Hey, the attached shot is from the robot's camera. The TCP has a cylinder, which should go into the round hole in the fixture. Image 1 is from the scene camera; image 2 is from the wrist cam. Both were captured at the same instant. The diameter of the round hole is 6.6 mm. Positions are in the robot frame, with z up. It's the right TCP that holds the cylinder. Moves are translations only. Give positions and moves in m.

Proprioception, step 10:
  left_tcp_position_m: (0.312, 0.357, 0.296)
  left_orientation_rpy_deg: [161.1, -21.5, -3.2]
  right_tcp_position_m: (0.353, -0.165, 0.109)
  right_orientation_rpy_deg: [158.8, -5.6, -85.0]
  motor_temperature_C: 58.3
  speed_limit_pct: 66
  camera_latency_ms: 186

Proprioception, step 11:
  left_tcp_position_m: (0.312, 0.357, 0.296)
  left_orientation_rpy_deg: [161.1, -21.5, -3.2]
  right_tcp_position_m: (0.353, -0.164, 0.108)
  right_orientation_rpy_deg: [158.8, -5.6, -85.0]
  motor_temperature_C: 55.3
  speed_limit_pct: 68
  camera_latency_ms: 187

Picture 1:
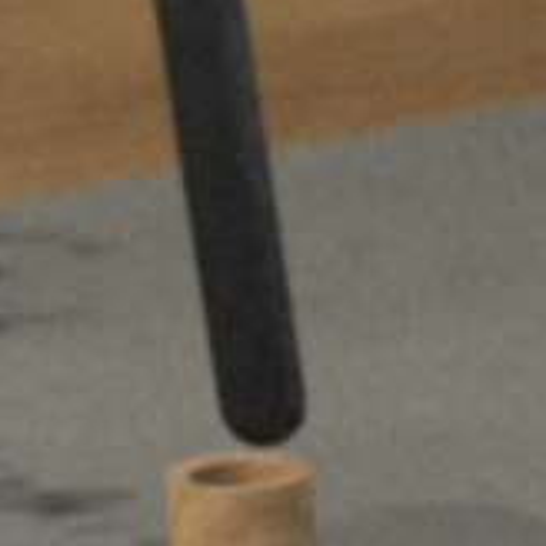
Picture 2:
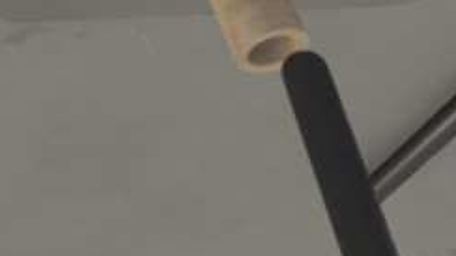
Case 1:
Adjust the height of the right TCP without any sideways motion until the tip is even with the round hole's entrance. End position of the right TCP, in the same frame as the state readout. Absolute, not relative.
(0.353, -0.164, 0.107)
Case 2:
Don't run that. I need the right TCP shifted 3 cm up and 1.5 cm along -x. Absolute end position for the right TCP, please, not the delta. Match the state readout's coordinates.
(0.338, -0.164, 0.138)
